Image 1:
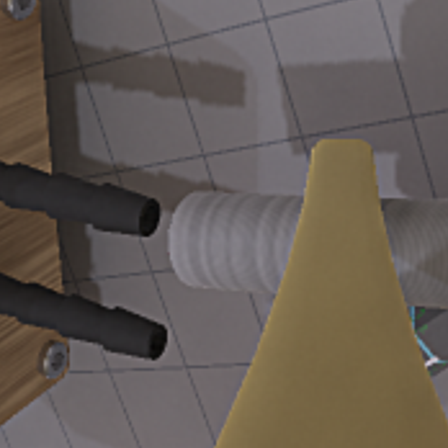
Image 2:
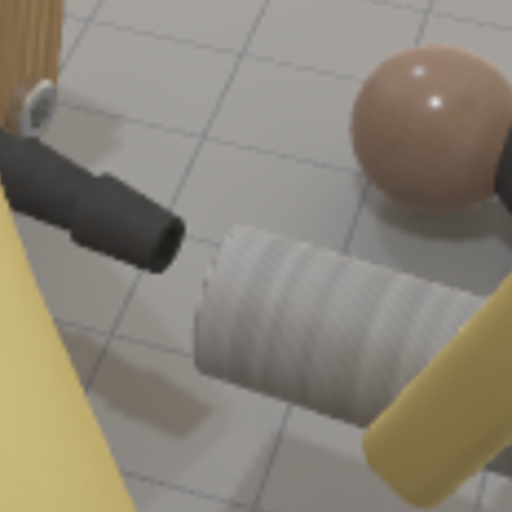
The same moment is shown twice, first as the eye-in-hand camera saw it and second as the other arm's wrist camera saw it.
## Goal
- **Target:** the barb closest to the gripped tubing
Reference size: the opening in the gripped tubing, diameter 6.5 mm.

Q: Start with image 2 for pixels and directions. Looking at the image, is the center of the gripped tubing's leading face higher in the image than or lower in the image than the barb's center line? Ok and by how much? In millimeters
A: Lower, 1.7 mm
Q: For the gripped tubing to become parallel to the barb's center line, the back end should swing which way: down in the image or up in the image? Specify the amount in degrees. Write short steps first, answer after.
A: Leading end at [220, 298]
10 mm back along its center line: [349, 339]
If it were straight, that would be at [338, 357]
The difference has a component of 20.9 px up in the image
At about 13.84 px/mm, that's 20.9 / 13.84 = 1.5 mm
Its back end leans asin(1.5 / 10) = 9° that way, so its leading end points down in the image
=> Down, 9 degrees
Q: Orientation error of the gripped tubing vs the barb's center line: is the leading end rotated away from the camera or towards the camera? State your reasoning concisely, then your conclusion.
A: If it were straight, the gripped tubing would be seen about 68° from end-on
It's seen about 74° from end-on
Its back end leans 74 - 68 = 6° away from the camera, so its leading end points towards the camera
=> Towards
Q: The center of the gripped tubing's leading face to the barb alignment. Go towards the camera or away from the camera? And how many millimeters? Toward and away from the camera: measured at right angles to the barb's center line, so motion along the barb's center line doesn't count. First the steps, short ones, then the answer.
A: Image 2: leading end at [220, 298], barb at [167, 246]
Image 1: leading end at [195, 239], barb at [149, 217]
Let g be the gap along the axis, d the offset away from image 2's camera, and s the offset downward in image 2
s ≈ 1.7 mm
In image 2 it looks 5.2 mm out along the axis: 0.92 g + 0.4 d = 5.2
In image 1 it looks 1.2 mm across the axis (down is positive): -0.98 d + 0.2 s = 1.2
Solving: g = 6.0 mm, d = -0.9 mm
=> Away, 0.9 mm
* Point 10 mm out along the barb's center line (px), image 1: [220, 234]
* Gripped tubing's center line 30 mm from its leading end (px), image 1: [422, 253]
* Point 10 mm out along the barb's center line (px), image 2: [280, 302]
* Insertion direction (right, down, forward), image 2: [-0.76, -0.34, 0.55]
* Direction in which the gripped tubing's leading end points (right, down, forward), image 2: [-0.86, -0.24, 0.45]
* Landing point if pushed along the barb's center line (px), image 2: [153, 264]
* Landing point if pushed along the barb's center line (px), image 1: [153, 229]
